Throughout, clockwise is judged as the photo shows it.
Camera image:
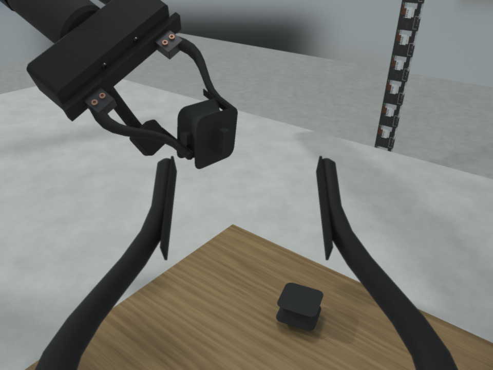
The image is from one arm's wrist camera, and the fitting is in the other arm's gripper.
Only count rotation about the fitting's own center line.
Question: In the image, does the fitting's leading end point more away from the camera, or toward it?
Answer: toward

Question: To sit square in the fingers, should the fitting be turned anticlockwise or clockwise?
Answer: anticlockwise
